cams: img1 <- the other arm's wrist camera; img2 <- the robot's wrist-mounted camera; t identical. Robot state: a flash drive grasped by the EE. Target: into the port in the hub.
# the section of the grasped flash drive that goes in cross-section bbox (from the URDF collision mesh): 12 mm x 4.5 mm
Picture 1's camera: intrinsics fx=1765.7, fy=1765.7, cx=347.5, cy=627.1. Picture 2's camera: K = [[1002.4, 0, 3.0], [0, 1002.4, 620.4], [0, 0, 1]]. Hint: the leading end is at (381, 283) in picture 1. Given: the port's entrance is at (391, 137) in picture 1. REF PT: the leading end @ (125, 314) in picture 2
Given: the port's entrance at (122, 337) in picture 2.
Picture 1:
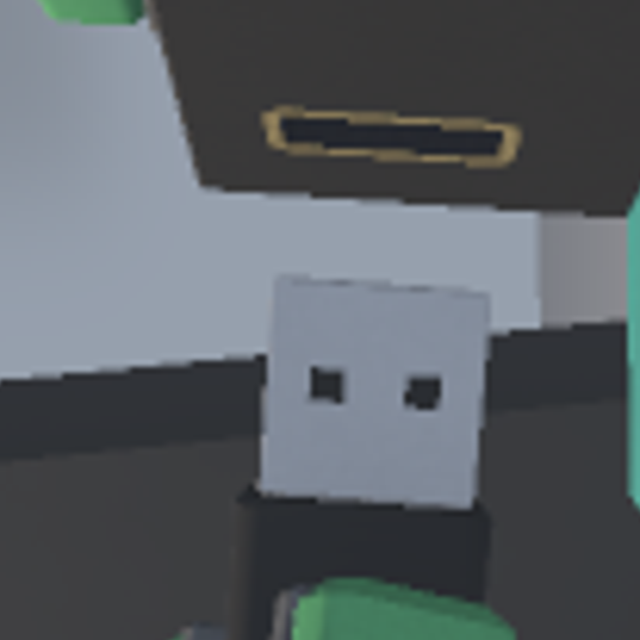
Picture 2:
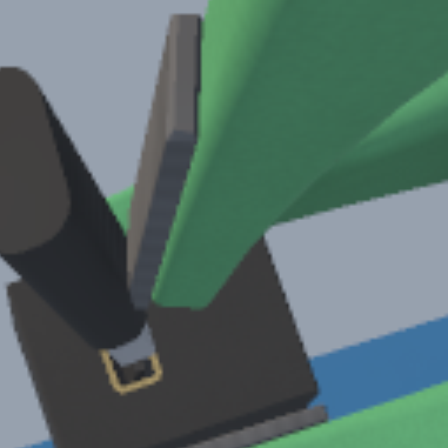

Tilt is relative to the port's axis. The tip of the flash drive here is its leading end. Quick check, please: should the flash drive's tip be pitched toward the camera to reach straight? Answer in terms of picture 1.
No
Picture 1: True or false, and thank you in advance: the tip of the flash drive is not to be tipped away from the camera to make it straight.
False
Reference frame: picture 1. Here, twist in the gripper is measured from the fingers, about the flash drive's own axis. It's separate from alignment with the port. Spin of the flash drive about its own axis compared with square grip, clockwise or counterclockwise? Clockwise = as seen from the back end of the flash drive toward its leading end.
Counterclockwise
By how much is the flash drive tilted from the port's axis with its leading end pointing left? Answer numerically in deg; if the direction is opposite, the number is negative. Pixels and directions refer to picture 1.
-0.5
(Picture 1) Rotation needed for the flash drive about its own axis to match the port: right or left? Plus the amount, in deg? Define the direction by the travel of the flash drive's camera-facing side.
Left, 3.1 deg
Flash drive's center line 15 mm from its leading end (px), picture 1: (360, 549)
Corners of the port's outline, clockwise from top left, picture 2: (89, 299), (125, 286), (156, 375), (119, 387)
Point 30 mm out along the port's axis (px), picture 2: (135, 236)
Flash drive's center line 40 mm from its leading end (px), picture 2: (28, 186)
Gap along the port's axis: 8.3 mm
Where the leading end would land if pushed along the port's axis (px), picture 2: (122, 337)
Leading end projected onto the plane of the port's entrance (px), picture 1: (391, 137)
